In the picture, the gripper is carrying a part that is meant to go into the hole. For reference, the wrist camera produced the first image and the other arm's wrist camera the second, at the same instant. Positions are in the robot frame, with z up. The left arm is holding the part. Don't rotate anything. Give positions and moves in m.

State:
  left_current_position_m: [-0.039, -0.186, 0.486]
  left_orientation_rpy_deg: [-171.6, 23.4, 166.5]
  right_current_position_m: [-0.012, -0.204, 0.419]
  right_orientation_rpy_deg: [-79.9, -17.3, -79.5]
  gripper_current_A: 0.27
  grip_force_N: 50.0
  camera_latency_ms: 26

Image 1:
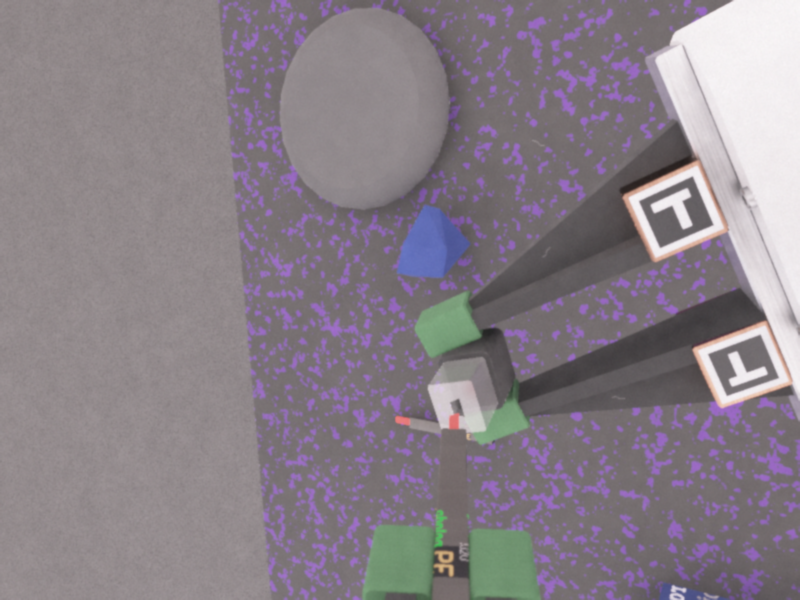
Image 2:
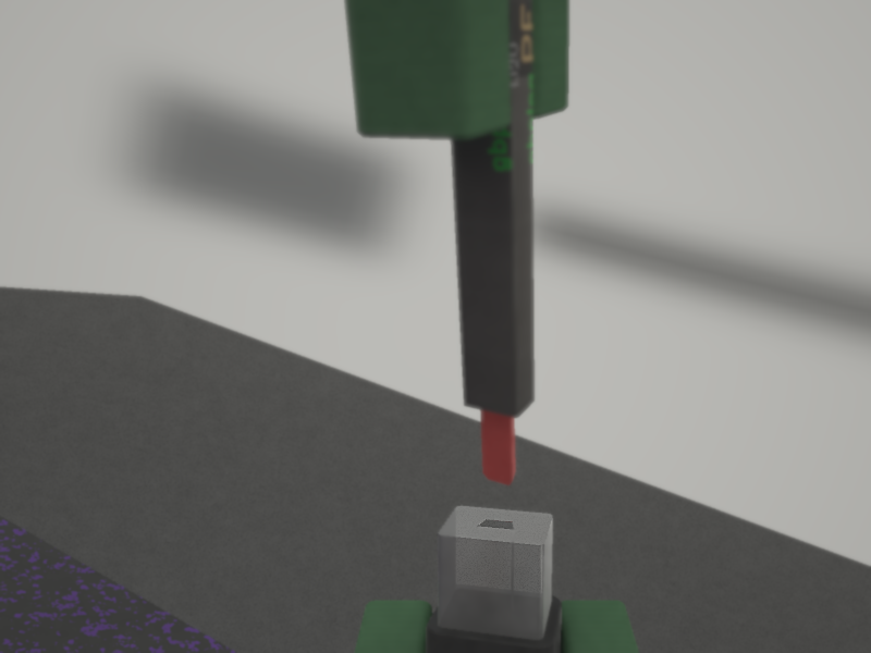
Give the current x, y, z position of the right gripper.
[-0.012, -0.204, 0.419]
